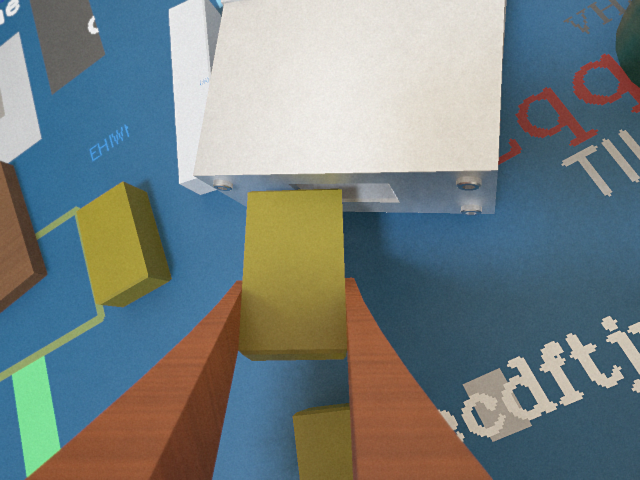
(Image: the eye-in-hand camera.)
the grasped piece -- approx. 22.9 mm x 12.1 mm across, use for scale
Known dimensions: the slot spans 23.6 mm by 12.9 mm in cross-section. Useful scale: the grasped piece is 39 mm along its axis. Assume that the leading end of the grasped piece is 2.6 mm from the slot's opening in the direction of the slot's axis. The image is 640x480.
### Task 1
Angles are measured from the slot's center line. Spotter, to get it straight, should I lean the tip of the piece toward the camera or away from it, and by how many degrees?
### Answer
Toward the camera, 11°

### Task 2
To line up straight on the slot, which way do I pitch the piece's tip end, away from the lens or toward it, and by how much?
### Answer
Toward the lens, 11°

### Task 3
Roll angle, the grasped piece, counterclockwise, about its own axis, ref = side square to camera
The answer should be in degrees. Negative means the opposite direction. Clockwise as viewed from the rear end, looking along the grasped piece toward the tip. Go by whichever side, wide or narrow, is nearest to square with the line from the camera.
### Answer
6

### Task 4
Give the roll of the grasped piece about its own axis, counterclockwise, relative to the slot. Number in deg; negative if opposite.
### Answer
-17

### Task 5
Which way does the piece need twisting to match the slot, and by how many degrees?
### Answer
Counterclockwise, 17°

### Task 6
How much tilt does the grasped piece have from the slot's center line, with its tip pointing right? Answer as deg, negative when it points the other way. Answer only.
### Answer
-7

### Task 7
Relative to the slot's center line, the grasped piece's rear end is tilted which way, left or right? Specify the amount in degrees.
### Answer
right, 7 degrees

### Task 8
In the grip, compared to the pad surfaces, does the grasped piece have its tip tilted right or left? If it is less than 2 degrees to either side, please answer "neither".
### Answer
neither

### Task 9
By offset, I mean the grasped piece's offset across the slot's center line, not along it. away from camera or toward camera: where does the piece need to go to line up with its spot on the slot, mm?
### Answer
toward camera, 2.2 mm

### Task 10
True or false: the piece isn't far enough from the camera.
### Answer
False

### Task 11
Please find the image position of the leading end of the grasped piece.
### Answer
[296, 199]

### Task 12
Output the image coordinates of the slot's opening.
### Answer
[345, 193]

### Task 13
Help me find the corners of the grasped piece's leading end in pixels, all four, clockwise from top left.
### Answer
[251, 191], [338, 188], [338, 207], [259, 210]

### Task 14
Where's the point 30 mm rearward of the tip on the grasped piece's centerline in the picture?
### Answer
[295, 316]

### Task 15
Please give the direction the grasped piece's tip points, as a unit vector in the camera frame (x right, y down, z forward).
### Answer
[-0.01, -0.92, 0.38]

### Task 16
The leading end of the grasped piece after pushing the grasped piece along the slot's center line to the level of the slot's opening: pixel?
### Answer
[298, 190]
